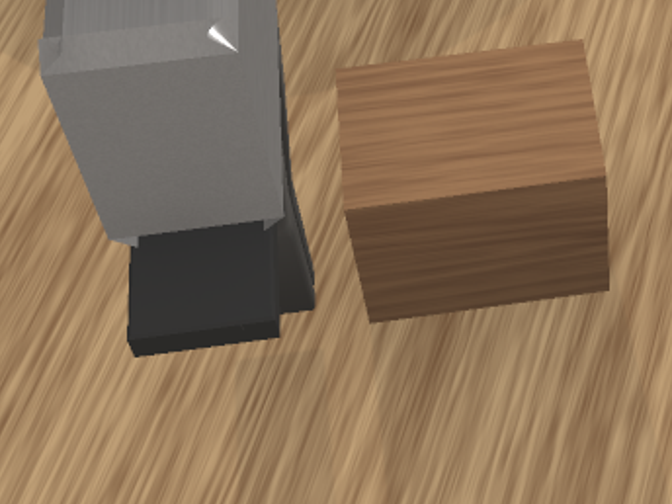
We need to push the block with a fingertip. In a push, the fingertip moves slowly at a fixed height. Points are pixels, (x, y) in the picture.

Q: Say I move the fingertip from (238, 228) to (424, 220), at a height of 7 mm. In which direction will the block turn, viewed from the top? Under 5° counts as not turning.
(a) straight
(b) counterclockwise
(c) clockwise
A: a
